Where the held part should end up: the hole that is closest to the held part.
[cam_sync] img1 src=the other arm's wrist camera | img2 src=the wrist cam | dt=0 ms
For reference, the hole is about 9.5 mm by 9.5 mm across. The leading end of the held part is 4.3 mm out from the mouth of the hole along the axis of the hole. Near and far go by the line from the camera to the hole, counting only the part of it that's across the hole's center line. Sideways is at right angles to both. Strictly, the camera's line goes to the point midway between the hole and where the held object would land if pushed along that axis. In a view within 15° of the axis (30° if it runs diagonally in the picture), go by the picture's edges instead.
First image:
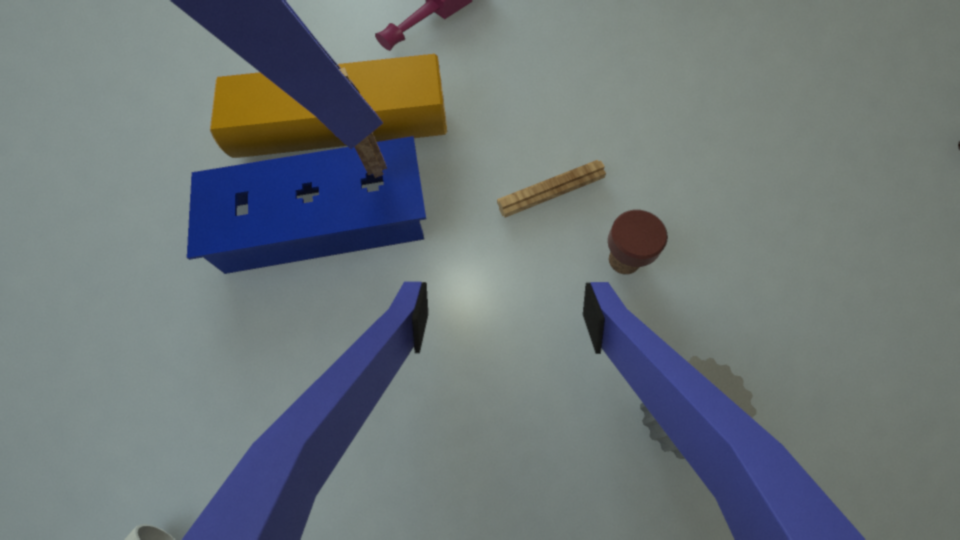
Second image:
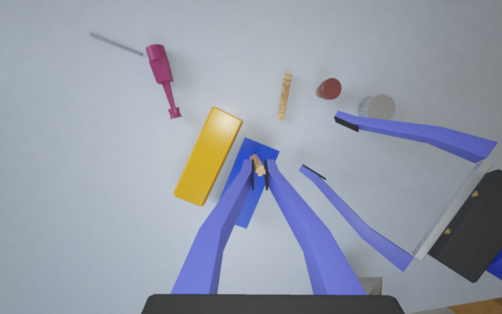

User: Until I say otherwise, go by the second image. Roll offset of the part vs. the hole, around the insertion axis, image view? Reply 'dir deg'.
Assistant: ccw 10
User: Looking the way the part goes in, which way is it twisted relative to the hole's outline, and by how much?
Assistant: Counterclockwise, 10°
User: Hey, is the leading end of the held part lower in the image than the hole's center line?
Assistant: no
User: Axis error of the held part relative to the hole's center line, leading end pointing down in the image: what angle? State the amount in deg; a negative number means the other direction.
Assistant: -2
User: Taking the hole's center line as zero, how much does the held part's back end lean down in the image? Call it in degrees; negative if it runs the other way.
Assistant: 2
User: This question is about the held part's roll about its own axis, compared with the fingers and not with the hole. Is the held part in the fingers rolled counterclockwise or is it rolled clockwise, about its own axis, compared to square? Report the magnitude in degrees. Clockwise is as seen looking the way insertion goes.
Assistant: 12° clockwise
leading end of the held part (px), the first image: (376, 168)
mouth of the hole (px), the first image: (371, 181)
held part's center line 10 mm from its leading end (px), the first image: (369, 153)
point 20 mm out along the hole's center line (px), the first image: (359, 152)
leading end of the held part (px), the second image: (254, 158)
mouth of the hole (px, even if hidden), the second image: (254, 161)
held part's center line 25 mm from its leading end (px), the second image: (256, 163)
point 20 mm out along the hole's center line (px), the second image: (257, 165)
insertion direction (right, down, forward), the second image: [-0.11, -0.17, 0.98]
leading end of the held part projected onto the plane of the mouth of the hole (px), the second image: (253, 157)
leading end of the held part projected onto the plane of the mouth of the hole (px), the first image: (378, 174)
